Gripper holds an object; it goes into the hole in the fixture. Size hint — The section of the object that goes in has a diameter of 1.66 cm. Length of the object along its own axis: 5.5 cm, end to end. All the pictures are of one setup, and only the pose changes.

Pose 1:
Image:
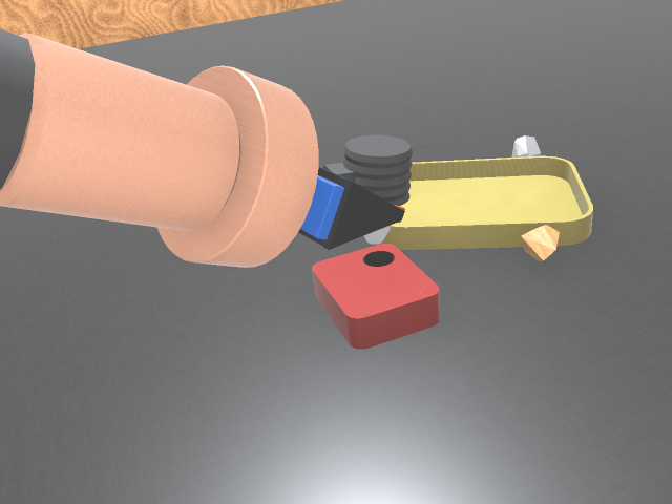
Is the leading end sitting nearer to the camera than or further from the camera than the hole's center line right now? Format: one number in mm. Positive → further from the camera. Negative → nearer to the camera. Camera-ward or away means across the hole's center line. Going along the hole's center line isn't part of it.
-1.2
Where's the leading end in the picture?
[374, 240]
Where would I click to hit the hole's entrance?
[378, 258]
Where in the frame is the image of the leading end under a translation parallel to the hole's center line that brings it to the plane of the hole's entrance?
[376, 259]
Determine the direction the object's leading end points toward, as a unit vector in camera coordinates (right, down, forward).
[-0.01, 0.88, 0.48]
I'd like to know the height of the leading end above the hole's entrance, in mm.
12.2 mm

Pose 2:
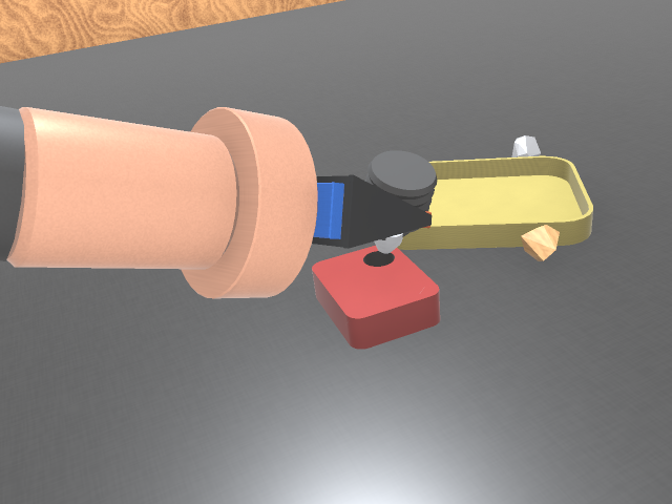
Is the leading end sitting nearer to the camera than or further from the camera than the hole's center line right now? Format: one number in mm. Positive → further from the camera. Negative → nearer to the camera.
4.0
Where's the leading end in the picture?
[384, 248]
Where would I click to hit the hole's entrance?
[378, 258]
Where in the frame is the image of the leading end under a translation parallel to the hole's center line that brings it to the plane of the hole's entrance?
[385, 254]
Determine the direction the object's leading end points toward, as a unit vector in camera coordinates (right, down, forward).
[-0.13, 0.72, 0.68]
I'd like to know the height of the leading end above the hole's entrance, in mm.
4.2 mm
